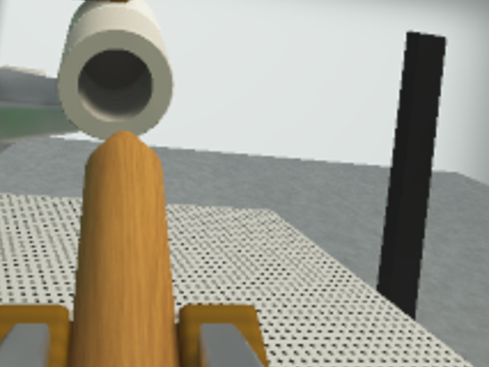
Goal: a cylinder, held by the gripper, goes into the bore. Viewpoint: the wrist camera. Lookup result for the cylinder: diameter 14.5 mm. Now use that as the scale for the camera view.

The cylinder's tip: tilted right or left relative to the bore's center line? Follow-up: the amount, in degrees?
right, 1.6°
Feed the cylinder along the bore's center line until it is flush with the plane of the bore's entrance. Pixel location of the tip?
(121, 93)
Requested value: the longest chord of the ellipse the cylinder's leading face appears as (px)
30 px
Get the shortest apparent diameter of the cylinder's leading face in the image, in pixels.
25 px
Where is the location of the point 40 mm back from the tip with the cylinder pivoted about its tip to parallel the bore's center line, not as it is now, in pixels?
(129, 268)
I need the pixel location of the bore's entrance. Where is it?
(115, 85)
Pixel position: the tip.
(123, 143)
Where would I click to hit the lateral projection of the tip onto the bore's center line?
(116, 133)
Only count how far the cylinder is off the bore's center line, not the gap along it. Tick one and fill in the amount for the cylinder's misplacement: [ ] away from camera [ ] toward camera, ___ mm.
Away from camera, 2.1 mm
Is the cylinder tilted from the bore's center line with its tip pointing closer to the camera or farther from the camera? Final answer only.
closer
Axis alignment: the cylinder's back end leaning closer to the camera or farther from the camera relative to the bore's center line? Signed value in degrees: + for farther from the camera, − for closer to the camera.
+11.6
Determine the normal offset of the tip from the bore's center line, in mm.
2.5 mm
